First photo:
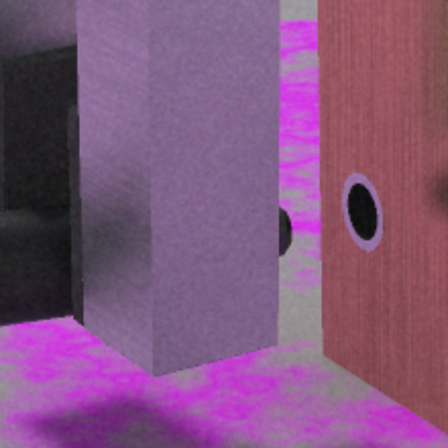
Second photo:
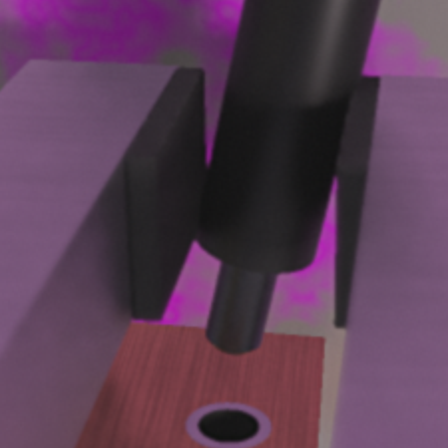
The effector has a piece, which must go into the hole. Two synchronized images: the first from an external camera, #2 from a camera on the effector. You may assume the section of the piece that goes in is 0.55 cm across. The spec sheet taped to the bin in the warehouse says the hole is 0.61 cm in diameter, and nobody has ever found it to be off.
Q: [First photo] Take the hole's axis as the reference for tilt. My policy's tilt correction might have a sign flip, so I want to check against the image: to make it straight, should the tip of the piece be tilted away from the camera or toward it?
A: The tip should be tilted away from the camera.

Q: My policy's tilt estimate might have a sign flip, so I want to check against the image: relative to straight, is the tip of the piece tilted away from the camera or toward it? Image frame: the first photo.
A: The tip is tilted toward the camera.

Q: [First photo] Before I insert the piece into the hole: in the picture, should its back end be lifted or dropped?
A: Dropped
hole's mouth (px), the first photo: (362, 211)
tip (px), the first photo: (285, 228)
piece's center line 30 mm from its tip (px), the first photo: (4, 268)
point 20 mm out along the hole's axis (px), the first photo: (191, 247)
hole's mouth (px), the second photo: (228, 426)
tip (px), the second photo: (231, 344)
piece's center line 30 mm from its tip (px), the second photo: (300, 52)
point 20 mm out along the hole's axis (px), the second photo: (241, 243)
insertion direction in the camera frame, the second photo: [-0.12, 0.91, 0.39]
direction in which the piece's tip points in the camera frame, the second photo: [-0.26, 0.89, 0.37]
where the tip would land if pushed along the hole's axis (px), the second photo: (226, 425)
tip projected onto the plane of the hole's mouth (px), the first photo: (364, 212)
